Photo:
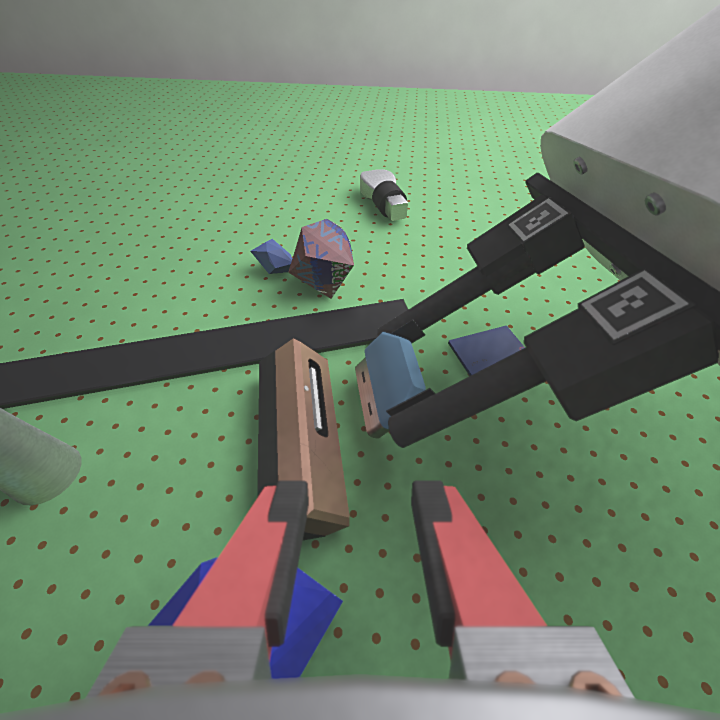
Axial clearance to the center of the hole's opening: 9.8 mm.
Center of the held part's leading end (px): (366, 400)
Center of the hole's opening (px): (317, 395)
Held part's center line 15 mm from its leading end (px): (391, 379)
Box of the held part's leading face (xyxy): [354, 366, 379, 438]
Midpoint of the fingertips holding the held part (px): (388, 379)
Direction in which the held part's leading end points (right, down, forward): [-0.60, 0.57, 0.56]
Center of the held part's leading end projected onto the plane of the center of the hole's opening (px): (347, 410)
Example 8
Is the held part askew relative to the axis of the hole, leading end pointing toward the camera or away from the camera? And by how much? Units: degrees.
14° away
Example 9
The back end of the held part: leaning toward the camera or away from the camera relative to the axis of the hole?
Toward
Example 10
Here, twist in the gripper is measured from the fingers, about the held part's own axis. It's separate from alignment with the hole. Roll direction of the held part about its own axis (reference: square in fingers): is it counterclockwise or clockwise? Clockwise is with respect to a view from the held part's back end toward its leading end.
Counterclockwise
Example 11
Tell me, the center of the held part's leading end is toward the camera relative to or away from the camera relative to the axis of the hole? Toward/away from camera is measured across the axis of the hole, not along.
Away
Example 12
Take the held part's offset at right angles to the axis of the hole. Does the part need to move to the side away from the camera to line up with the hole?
No
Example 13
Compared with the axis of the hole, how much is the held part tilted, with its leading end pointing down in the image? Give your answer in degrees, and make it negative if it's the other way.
9
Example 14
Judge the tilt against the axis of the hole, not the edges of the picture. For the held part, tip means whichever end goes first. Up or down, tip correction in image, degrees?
Up 9°
